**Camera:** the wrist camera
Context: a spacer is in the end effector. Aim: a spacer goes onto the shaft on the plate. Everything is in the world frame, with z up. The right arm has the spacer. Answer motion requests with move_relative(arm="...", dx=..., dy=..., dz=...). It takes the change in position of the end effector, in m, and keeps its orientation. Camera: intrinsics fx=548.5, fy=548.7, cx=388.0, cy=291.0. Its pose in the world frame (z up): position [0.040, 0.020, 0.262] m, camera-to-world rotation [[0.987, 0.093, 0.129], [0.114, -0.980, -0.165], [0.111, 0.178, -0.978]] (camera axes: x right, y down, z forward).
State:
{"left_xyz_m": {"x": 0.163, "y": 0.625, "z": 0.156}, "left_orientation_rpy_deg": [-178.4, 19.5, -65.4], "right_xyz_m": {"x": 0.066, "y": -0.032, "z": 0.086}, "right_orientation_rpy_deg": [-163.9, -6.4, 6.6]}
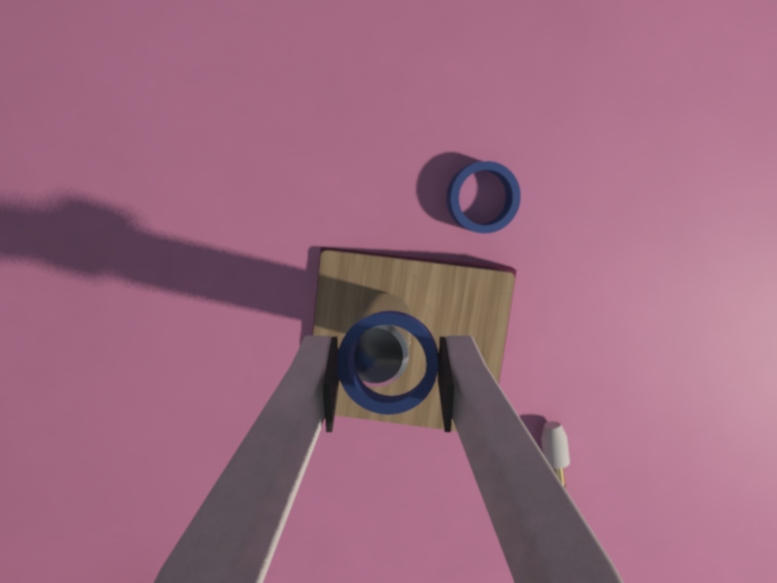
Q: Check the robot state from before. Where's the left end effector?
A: {"x": 0.163, "y": 0.625, "z": 0.156}
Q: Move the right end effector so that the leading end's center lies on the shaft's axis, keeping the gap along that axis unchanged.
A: move_relative(arm="right", dx=-0.006, dy=-0.002, dz=-0.001)
